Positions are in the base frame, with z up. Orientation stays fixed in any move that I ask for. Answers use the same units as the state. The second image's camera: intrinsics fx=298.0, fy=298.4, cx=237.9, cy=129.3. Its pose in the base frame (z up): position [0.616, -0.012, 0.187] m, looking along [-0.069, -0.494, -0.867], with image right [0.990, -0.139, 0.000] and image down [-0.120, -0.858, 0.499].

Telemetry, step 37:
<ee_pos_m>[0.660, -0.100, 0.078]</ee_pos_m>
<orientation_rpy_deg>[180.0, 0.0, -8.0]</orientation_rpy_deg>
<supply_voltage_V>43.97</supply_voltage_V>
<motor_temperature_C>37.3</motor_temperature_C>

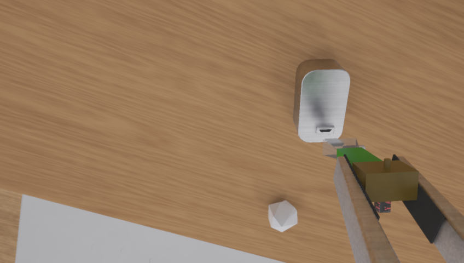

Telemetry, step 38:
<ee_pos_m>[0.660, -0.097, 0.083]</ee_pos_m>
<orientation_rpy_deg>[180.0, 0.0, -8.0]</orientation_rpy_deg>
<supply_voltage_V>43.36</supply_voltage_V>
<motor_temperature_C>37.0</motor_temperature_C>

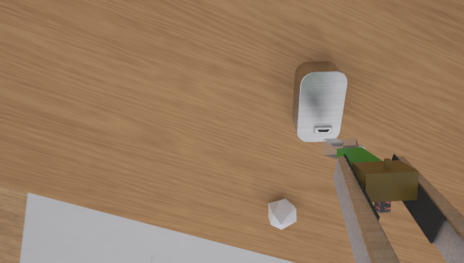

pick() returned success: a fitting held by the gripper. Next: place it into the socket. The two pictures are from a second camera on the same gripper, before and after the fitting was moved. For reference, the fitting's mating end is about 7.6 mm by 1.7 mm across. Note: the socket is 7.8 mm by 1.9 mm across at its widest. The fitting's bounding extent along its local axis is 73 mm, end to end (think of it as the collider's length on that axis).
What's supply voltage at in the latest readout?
43.36 V

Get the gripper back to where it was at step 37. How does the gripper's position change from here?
[0.000, -0.003, -0.005]
